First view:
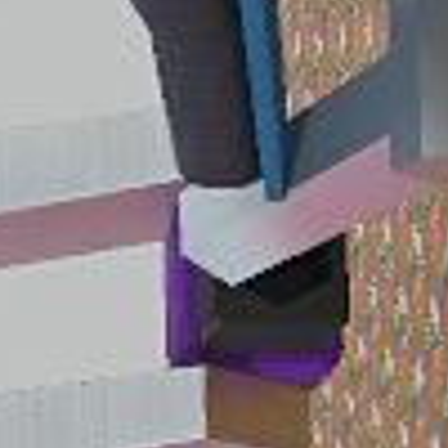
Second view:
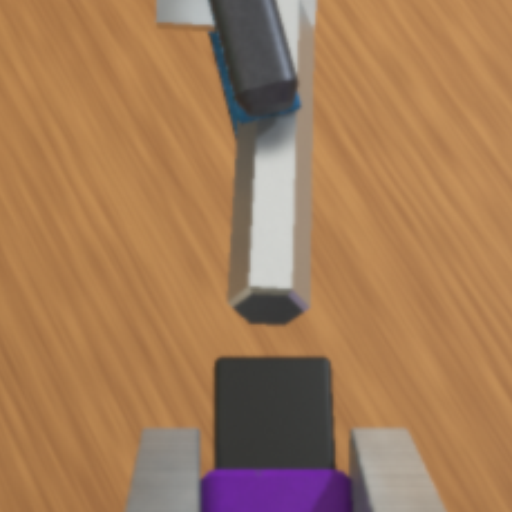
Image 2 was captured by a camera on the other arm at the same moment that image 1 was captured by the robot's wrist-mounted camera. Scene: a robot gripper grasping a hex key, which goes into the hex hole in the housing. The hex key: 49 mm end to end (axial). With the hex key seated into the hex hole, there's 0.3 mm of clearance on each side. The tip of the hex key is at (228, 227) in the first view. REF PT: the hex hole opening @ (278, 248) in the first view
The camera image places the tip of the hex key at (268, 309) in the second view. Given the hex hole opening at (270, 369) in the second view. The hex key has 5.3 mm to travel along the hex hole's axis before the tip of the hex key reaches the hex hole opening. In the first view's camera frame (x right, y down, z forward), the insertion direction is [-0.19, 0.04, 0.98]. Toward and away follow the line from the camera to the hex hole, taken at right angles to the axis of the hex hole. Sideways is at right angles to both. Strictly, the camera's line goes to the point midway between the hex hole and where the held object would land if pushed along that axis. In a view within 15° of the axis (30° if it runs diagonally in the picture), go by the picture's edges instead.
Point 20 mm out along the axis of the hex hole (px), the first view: (316, 179)
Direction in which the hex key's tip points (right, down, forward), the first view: [-0.38, -0.02, 0.93]
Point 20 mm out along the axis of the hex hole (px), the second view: (266, 199)
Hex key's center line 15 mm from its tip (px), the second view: (272, 194)
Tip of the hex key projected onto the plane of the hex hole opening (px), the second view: (269, 358)
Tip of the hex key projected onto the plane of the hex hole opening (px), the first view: (220, 243)
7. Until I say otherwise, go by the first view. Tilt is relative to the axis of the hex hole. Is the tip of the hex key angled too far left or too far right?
Too far left
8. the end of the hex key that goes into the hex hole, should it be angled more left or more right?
right
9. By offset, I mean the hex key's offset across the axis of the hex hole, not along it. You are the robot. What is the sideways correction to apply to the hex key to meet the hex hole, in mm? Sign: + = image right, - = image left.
+4 mm
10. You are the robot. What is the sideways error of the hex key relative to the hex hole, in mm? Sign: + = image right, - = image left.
-4 mm
